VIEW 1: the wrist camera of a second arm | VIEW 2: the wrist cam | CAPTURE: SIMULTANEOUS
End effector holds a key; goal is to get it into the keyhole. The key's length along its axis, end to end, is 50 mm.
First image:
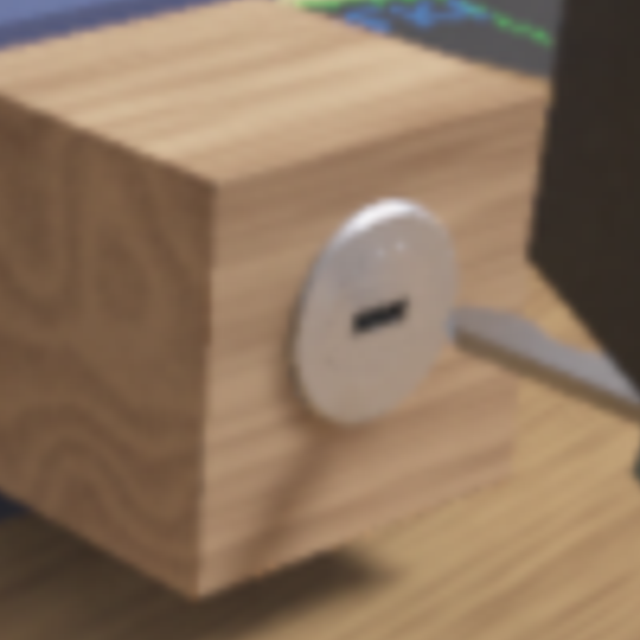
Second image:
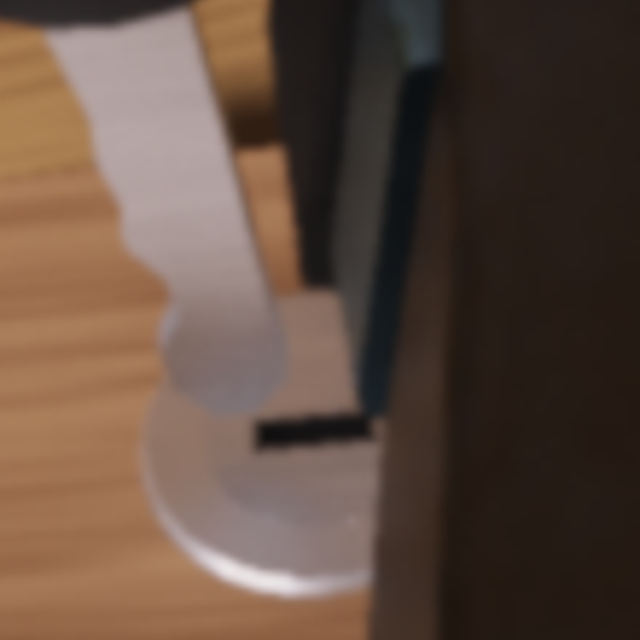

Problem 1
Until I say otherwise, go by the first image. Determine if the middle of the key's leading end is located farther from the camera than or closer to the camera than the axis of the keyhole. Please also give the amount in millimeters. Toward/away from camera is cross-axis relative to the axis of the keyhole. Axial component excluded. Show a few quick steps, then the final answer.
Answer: The first image: leading end at x=453, y=317, keyhole at x=379, y=317
The second image: leading end at x=235, y=399, keyhole at x=314, y=430
Let g be the gap along the axis, d the offset away from the first image's camera, and s the offset downward in the first image
s ≈ -2.5 mm
In the first image it looks 6.0 mm out along the axis: 0.77 g + 0.64 d = 6.0
In the second image it looks -4.1 mm across the axis (right is positive): -0.84 d + 0.55 s = -4.1
Solving: g = 5.1 mm, d = 3.2 mm
=> 3.2 mm farther
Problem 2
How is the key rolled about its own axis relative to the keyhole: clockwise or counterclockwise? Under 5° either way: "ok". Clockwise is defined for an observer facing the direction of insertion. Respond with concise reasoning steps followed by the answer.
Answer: Across its leading end, its midline runs from x=452, y=328 to x=455, y=306
Matched to the keyhole, that would run from x=452, y=328 to x=454, y=307
So it's rolled about 2° clockwise
=> ok
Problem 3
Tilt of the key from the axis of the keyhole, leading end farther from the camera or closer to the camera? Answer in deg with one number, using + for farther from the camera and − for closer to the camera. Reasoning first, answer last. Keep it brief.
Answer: Leading end at x=453, y=317
10 mm back along its center line: x=544, y=355
If it were straight, that would be at x=539, y=354
The difference has a component of 4.7 px farther from the camera
At about 7.12 px/mm, that's 4.7 / 7.12 = 0.7 mm
Its tail end leans asin(0.7 / 10) = 4° that way, so its leading end points closer to the camera
=> -4
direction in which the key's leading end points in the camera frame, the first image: [-0.66, -0.32, 0.68]
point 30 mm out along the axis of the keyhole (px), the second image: x=263, y=92
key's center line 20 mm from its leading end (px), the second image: x=165, y=172
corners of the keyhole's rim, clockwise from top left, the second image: x=253, y=419, x=374, y=407, x=377, y=441, x=254, y=453
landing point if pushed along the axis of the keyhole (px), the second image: x=244, y=446
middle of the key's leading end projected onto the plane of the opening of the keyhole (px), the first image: x=412, y=300
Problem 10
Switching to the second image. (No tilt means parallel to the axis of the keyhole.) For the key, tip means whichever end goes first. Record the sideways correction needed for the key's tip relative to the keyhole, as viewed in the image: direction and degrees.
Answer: Left, 3°
